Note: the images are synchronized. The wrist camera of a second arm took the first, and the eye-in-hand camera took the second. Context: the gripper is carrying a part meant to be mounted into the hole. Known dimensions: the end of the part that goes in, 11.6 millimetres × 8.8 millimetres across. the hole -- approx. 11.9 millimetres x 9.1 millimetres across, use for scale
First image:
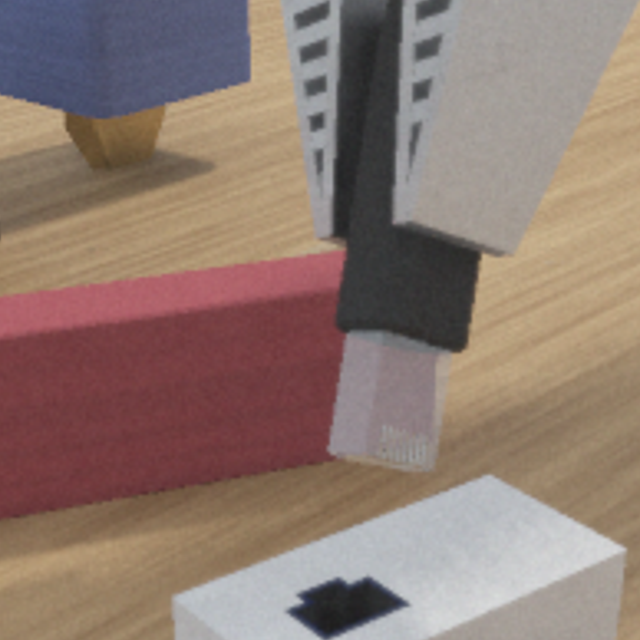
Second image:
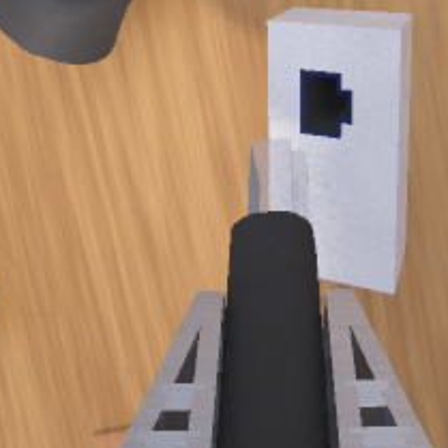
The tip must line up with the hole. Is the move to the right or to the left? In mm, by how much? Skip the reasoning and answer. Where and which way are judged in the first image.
4.0 mm left
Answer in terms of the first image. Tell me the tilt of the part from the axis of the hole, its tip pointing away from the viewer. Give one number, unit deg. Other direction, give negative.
-32
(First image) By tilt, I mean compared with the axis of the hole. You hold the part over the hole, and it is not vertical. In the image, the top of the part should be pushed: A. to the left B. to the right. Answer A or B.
A
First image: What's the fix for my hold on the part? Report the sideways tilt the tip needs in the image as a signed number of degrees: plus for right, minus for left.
8°
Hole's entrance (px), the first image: [347, 607]
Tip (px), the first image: [381, 462]
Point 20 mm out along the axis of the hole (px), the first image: [348, 469]
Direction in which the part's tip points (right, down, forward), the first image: [-0.15, 0.99, 0.00]
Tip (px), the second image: [274, 160]
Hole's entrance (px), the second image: [320, 103]
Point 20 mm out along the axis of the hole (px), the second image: [287, 142]
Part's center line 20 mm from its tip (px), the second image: [274, 274]
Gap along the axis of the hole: 20.7 mm
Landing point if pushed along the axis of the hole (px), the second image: [310, 118]
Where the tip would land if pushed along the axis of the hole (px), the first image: [378, 606]
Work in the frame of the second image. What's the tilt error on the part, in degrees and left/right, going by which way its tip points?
19° left
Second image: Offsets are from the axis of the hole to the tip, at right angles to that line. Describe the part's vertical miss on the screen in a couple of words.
Too far down
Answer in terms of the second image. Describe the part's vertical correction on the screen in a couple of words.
Move it up
